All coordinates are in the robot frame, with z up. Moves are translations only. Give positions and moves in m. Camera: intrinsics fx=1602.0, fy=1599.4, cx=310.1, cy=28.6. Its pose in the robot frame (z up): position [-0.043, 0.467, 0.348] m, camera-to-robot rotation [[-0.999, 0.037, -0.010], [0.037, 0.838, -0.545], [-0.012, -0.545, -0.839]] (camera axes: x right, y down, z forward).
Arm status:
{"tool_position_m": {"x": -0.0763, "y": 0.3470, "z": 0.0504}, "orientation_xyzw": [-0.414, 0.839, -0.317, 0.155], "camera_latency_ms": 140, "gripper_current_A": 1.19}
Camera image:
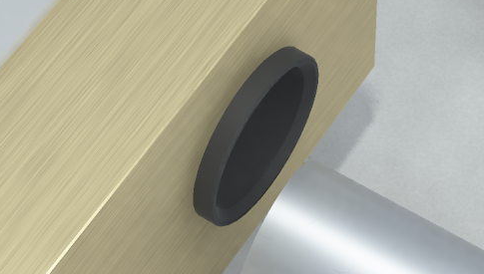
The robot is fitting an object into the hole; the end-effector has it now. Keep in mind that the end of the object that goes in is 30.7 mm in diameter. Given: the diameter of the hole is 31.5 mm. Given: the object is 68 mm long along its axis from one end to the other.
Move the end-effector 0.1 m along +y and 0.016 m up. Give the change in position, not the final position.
{"x": 0.0000, "y": 0.1000, "z": 0.0160}
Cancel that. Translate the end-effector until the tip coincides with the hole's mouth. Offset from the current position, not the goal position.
{"x": 0.0012, "y": -0.0085, "z": 0.0196}
